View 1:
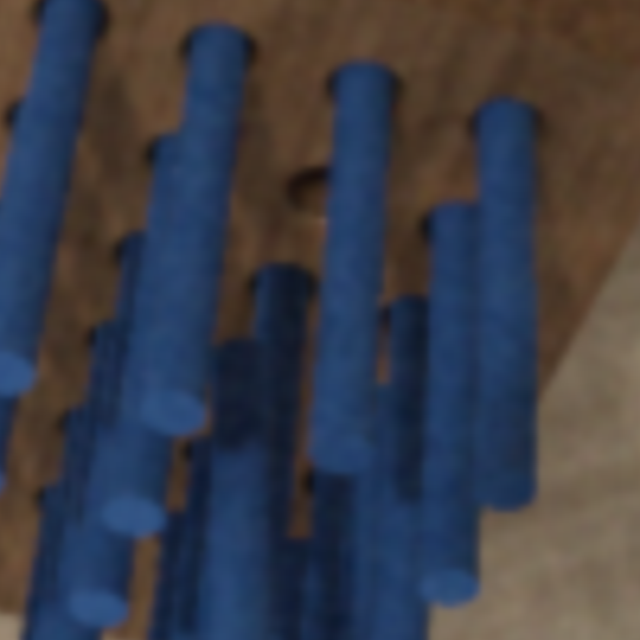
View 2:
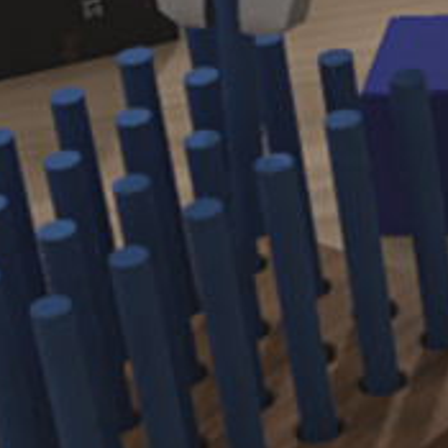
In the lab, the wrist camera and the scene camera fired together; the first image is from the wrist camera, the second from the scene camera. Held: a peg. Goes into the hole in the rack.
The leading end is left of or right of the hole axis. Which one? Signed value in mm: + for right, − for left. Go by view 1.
-4.9

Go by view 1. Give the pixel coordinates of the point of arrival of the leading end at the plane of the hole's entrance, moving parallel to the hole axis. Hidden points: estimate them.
(257, 195)

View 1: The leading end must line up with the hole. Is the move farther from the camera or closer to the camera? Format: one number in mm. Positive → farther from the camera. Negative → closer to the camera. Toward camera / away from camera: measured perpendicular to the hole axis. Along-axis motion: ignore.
-0.7

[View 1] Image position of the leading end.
(240, 356)

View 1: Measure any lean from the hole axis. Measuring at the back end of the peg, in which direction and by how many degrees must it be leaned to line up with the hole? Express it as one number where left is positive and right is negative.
+5°

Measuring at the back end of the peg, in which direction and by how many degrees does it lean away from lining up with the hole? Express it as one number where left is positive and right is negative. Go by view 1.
-5°

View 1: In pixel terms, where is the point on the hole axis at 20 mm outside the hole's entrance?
(306, 391)

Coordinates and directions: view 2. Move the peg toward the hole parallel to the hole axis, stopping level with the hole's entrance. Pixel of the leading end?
(275, 351)

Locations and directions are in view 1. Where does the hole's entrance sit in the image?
(322, 194)

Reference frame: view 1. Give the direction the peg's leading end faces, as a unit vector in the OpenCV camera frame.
[0.02, -0.75, 0.66]

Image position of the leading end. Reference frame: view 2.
(253, 230)

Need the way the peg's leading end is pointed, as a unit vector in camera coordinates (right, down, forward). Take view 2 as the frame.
[0.05, 0.84, 0.54]

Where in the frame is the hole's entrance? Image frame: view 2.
(313, 355)

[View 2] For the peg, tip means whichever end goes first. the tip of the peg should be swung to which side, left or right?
right

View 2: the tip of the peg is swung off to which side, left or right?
left
